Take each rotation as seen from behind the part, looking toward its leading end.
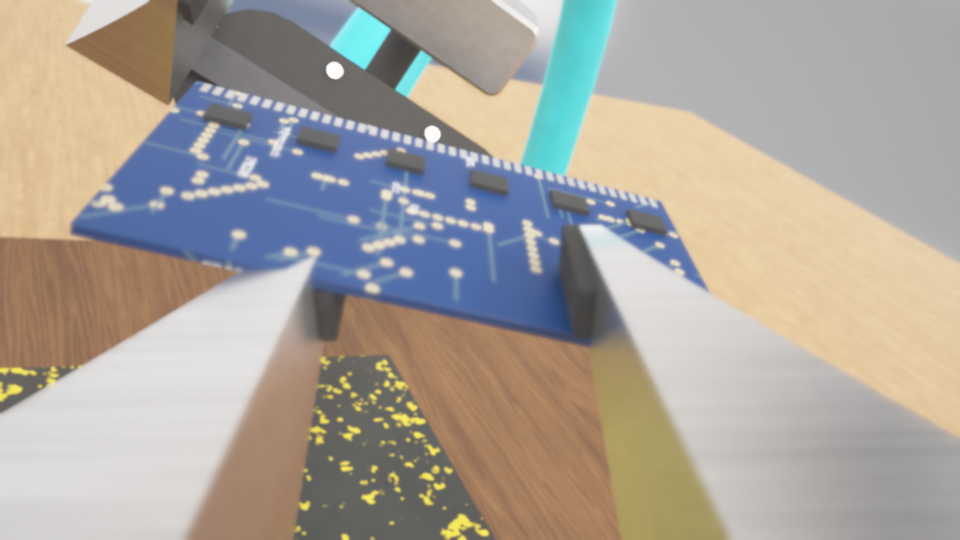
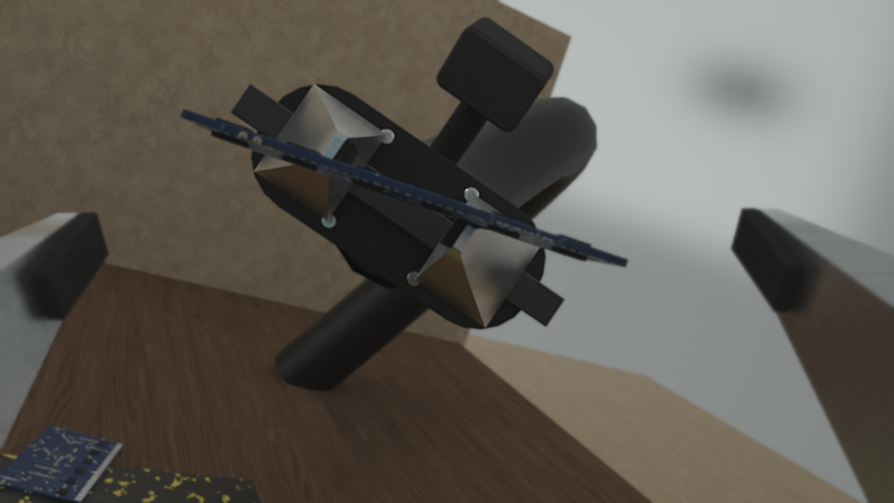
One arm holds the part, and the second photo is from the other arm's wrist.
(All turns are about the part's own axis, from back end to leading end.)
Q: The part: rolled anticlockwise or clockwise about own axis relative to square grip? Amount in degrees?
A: clockwise, 15.8°
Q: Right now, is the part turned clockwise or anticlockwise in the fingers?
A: clockwise
